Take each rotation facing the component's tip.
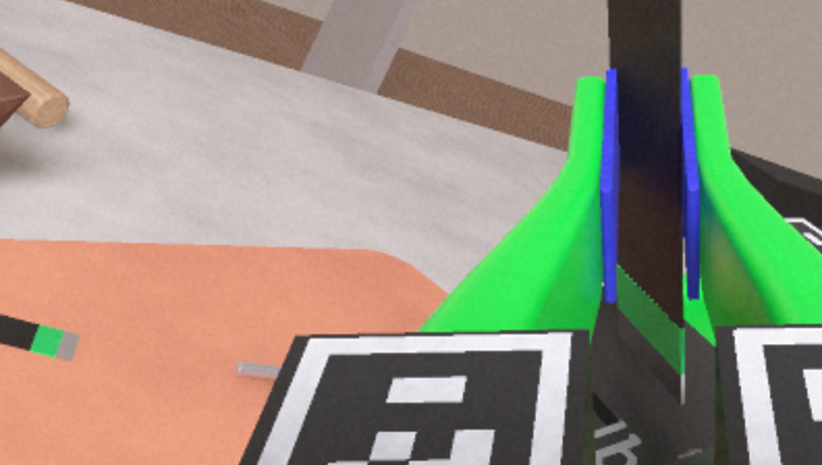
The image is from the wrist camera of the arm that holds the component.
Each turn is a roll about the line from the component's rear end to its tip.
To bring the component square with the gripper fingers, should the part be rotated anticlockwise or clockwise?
anticlockwise
